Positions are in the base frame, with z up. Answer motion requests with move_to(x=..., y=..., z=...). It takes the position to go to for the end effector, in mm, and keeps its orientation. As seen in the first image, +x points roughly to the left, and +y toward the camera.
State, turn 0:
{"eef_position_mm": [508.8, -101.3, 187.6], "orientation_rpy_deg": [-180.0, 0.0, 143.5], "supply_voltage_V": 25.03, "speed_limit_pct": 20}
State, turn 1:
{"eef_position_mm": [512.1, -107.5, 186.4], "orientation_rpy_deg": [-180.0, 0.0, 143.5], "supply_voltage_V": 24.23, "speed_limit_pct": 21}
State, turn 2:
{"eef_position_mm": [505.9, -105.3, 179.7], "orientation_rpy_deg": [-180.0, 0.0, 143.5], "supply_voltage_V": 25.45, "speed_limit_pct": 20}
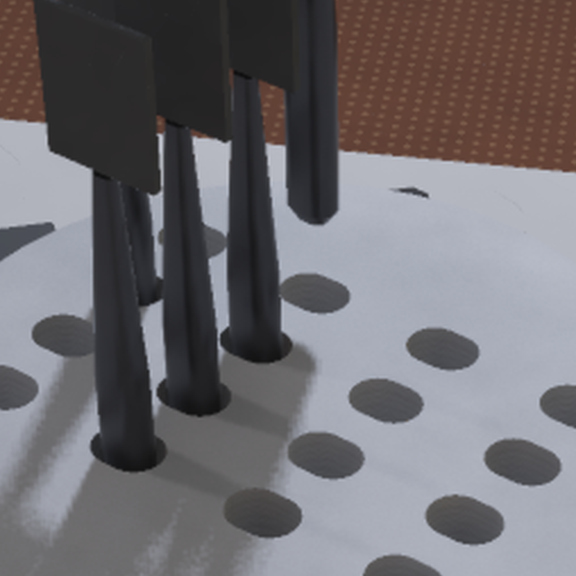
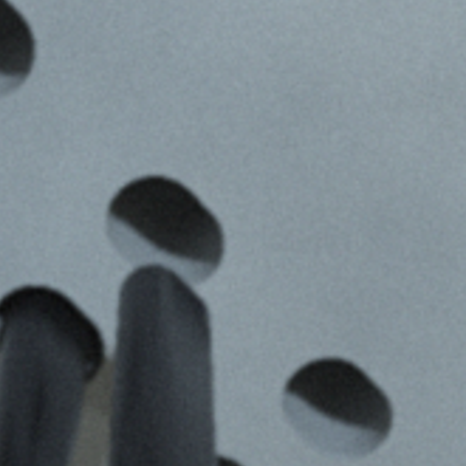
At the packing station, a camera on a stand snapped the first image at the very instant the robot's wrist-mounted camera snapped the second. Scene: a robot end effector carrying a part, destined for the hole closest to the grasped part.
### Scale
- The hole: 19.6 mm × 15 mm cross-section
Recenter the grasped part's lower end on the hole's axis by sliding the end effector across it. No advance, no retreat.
move_to(x=505.9, y=-105.3, z=179.7)

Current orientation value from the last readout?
[-180.0, 0.0, 143.5]

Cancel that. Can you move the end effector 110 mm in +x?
move_to(x=615.9, y=-105.3, z=179.7)
